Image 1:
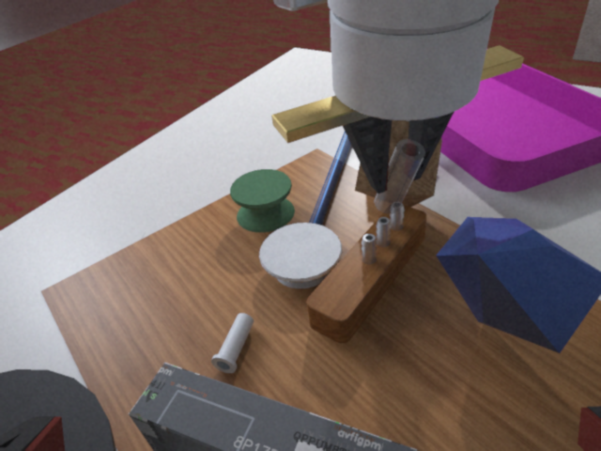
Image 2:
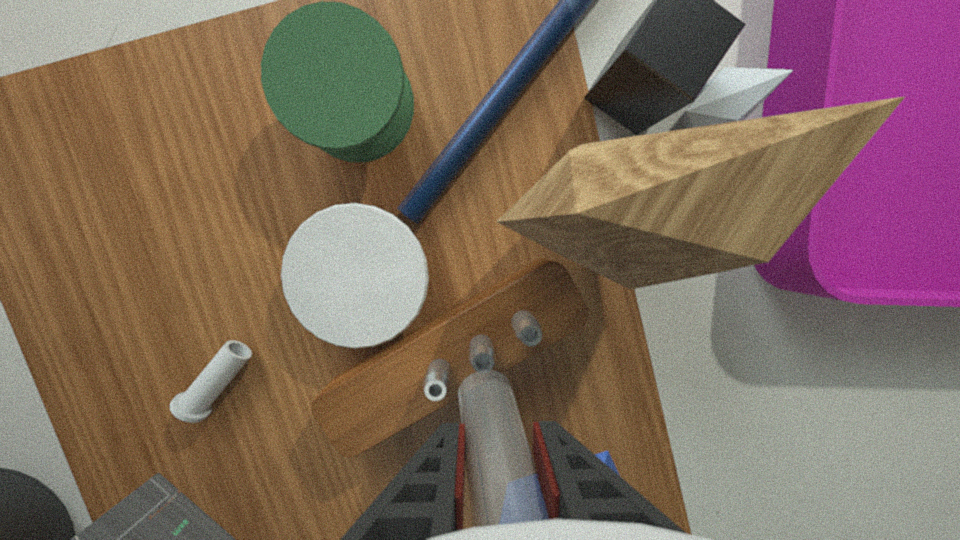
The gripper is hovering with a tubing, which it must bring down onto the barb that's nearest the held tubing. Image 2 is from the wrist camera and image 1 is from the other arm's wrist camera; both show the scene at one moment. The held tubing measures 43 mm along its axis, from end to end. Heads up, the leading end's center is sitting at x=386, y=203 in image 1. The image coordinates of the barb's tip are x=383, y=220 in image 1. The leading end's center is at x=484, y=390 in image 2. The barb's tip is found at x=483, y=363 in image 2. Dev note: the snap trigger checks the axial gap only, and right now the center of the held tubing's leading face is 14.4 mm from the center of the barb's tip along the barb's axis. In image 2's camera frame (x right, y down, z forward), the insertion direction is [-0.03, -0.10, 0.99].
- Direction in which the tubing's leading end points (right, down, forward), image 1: [-0.12, 0.58, 0.80]
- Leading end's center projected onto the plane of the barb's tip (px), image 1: x=386, y=223
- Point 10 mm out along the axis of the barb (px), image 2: x=484, y=375
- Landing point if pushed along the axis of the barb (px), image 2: x=482, y=371
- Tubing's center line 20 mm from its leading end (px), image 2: x=497, y=451

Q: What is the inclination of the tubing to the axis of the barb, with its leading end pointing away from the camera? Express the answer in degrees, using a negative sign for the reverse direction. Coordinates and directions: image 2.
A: -18
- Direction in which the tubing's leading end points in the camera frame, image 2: [-0.13, -0.40, 0.91]
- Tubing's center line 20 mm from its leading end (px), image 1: x=397, y=180

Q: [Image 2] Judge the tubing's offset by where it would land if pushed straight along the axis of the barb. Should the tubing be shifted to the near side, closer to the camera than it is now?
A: Yes

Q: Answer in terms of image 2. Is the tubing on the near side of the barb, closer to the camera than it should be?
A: No

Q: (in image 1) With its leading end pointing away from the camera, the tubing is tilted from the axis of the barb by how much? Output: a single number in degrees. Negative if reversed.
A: +12

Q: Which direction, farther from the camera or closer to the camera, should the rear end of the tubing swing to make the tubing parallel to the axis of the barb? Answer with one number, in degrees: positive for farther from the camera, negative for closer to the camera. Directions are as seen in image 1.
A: +12

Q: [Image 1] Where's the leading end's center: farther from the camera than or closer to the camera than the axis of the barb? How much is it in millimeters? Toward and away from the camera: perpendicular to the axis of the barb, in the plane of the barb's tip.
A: 2 mm closer

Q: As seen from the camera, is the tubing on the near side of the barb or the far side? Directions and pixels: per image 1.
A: near
